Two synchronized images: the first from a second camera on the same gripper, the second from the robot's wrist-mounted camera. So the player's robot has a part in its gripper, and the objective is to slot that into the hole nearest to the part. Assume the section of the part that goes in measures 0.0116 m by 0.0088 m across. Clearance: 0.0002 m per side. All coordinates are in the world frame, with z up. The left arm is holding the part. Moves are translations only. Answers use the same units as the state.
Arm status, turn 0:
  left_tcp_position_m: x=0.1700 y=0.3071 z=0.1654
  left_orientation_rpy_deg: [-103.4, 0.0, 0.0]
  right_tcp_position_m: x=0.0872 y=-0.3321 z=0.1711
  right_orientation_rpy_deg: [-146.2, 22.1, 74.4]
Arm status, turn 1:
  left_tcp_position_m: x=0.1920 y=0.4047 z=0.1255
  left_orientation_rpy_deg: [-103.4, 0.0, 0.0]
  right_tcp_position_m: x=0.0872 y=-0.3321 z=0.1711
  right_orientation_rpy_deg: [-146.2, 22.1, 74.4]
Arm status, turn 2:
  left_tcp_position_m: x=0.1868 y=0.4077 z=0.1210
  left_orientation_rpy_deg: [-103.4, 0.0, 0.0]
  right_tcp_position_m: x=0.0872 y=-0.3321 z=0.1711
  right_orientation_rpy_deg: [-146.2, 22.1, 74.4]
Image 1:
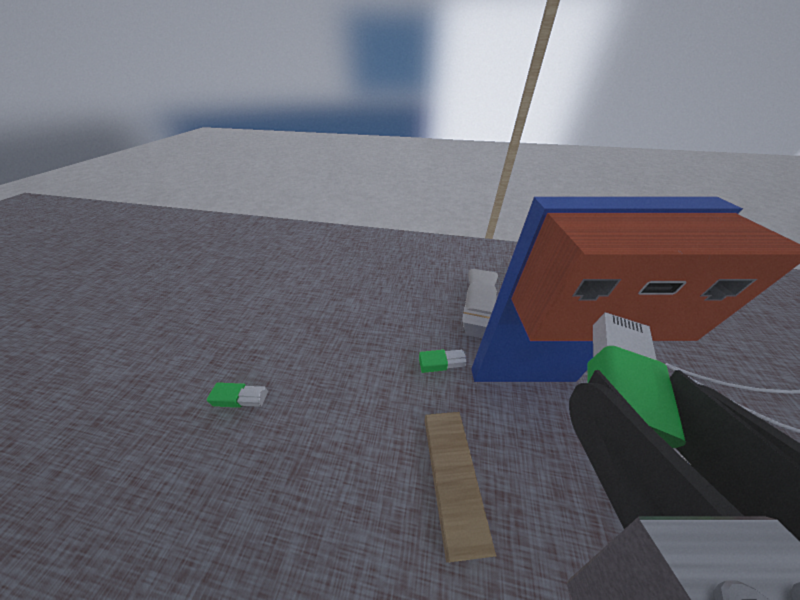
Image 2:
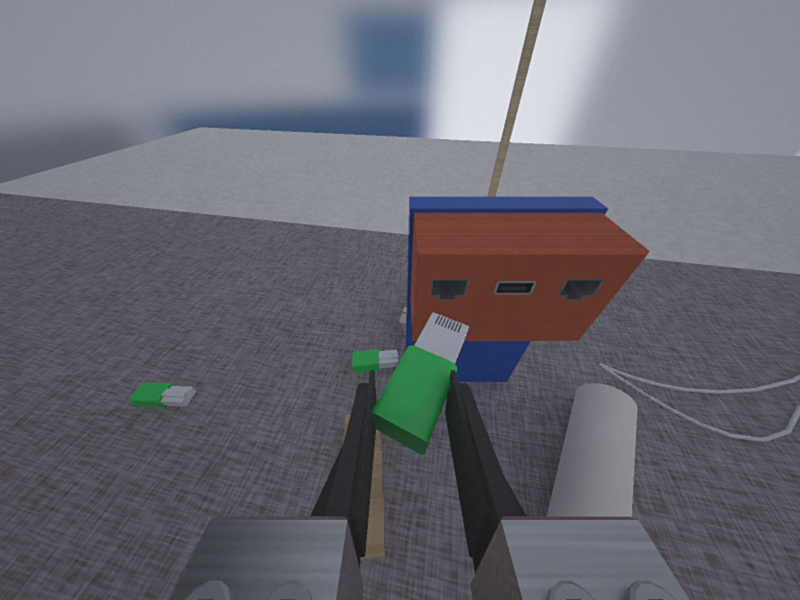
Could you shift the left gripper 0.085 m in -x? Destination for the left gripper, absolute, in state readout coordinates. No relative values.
x=0.1018 y=0.4077 z=0.1210
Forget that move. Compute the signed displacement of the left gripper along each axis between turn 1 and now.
x=-0.0052 y=0.0030 z=-0.0045
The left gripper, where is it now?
x=0.1868 y=0.4077 z=0.1210
